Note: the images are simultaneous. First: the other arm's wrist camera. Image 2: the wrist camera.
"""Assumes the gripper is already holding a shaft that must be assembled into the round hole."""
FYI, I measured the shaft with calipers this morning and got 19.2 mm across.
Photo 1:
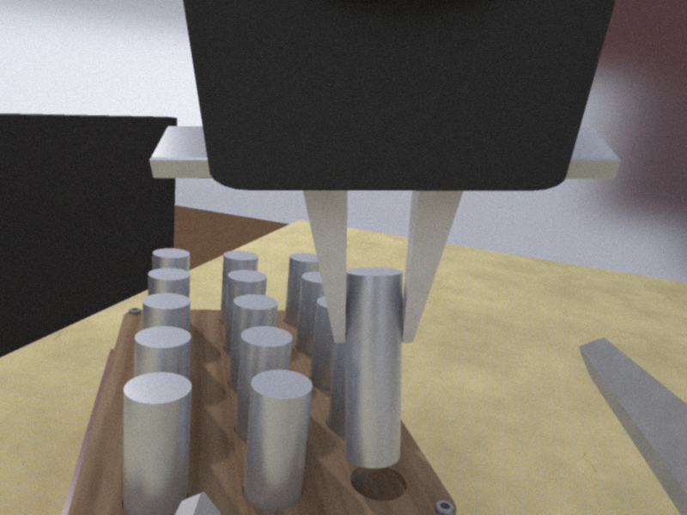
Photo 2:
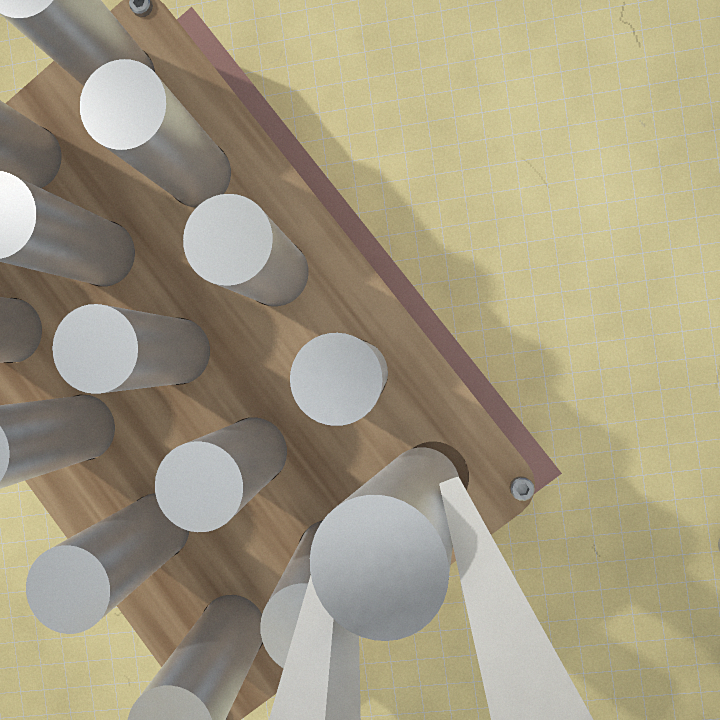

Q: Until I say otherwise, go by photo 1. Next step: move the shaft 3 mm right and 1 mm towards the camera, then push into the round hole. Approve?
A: Not yet. Swing the shaft's rear end 7° right and 7° towards the camera, pivoting on its tip. Then make that move, and push it straight in.
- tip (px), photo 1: [372, 454]
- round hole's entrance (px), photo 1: [378, 481]
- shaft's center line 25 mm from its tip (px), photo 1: [373, 385]
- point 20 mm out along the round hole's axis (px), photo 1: [385, 431]
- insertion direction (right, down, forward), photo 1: [-0.10, 0.96, 0.26]
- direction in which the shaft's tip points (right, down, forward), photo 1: [0.00, 0.99, 0.13]
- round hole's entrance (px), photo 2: [433, 476]
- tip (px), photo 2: [423, 484]
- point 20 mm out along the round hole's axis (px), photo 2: [439, 496]
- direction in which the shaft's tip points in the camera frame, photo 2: [0.22, 0.07, 0.97]
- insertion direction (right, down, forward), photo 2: [0.08, -0.01, 1.00]
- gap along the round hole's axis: 10 mm
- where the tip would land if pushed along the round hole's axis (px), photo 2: [421, 475]
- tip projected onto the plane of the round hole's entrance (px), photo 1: [369, 478]
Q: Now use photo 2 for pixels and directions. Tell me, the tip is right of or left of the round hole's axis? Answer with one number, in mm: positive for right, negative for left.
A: -3
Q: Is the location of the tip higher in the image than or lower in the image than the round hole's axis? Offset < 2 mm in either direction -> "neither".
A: neither
